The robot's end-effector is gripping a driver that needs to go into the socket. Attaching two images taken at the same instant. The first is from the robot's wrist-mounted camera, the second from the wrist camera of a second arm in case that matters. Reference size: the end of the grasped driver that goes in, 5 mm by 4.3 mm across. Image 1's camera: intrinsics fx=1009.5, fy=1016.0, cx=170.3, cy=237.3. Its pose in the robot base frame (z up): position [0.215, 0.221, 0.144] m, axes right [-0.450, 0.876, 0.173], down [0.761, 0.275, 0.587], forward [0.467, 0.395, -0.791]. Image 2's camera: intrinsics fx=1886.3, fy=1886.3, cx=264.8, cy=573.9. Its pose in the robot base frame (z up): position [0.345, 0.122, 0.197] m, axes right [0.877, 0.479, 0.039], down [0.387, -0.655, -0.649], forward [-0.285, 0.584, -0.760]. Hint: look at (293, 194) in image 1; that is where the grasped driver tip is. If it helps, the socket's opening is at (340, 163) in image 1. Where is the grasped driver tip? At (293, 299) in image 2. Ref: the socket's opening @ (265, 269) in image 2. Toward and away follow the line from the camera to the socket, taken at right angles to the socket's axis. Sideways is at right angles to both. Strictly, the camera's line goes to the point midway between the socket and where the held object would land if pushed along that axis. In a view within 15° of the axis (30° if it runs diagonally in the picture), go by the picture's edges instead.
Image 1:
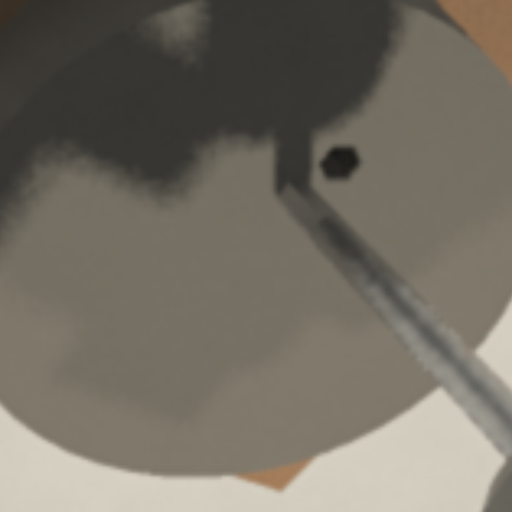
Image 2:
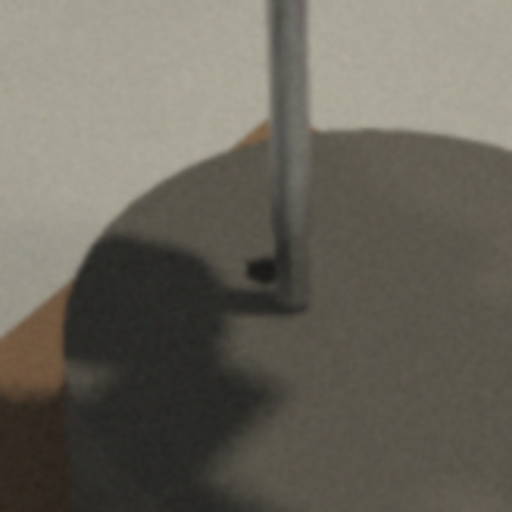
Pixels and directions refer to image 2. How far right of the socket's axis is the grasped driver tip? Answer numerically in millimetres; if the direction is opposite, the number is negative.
3.9
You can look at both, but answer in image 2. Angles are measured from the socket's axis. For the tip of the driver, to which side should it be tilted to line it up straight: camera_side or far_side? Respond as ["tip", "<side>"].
["tip", "far_side"]
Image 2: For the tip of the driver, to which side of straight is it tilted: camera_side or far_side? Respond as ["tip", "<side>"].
["tip", "camera_side"]
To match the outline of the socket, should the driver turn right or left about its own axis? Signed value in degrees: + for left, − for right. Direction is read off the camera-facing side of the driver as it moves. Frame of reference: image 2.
0
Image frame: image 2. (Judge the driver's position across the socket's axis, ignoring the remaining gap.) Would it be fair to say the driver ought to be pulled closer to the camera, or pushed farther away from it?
pushed
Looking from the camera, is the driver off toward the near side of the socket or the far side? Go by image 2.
Near side
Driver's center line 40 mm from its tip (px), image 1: (468, 380)
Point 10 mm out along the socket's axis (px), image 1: (365, 206)
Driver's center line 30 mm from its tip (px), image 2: (288, 77)
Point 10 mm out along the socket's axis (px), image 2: (268, 208)
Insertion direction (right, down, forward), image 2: [-0.04, 0.65, 0.76]
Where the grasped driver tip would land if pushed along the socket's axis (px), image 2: (293, 303)
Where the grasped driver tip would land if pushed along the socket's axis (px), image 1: (292, 192)
